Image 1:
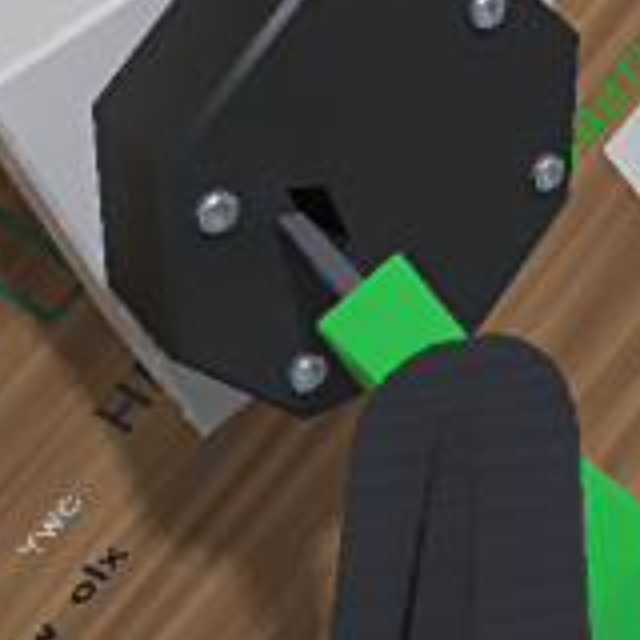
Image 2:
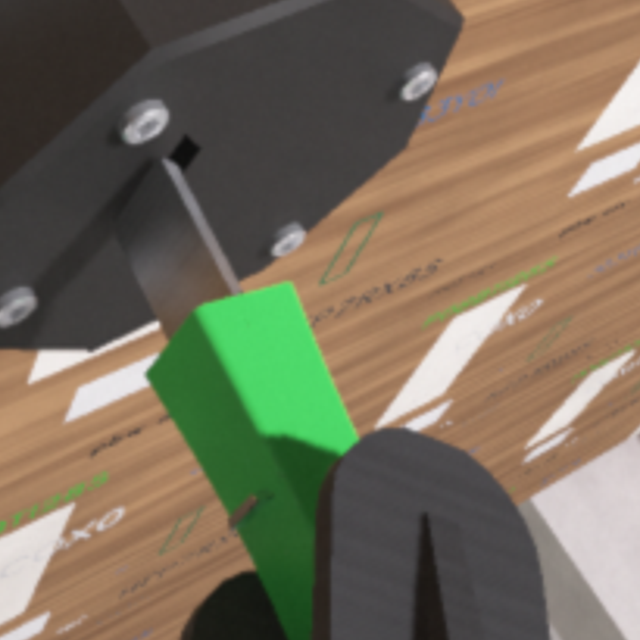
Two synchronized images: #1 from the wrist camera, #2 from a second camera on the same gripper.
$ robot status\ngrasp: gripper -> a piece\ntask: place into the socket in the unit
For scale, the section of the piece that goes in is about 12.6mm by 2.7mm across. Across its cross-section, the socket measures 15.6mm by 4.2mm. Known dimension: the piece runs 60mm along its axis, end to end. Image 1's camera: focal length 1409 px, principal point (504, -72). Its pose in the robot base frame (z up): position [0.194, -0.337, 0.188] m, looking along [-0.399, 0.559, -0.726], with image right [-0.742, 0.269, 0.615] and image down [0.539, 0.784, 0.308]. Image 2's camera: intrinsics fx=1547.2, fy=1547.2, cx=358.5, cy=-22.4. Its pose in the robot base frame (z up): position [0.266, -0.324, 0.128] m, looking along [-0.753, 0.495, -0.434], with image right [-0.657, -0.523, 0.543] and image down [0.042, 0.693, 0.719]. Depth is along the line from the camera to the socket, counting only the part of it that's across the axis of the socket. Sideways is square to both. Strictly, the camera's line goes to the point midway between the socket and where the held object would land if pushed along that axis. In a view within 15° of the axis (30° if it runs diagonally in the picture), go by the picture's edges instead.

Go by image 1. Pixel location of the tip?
(307, 239)
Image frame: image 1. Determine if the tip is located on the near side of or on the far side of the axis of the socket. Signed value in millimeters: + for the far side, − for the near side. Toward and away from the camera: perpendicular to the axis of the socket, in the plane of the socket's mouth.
-0.7
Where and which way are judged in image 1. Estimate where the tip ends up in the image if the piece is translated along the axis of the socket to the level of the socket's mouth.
(305, 237)
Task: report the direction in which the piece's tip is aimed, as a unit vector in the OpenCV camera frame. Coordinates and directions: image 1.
[-0.59, -0.38, 0.72]
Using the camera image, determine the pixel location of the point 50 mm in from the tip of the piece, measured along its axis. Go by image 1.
(572, 530)
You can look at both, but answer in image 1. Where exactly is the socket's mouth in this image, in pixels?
(323, 223)
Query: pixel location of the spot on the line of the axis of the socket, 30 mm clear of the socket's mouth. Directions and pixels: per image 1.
(475, 357)
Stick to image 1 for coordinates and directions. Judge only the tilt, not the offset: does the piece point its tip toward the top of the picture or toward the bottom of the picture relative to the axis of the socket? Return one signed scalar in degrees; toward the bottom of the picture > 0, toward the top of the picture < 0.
-4
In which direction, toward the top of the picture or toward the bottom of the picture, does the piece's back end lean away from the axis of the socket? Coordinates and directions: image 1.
down
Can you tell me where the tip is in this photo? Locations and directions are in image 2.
(146, 188)
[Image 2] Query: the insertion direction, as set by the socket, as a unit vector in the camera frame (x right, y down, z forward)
[-0.54, -0.72, 0.43]
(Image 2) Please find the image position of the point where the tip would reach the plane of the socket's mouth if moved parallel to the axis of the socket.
(143, 184)
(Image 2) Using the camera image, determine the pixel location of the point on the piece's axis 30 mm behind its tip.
(283, 457)
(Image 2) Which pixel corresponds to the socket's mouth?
(164, 180)
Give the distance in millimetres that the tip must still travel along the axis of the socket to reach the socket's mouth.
0.5 mm
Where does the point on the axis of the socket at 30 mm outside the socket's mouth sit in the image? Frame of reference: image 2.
(322, 431)
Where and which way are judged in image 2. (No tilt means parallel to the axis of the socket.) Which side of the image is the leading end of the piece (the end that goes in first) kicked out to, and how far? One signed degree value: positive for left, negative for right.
-4°
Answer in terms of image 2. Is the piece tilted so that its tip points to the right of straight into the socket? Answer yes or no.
yes
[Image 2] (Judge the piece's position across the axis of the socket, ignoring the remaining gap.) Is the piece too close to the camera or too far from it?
Too close
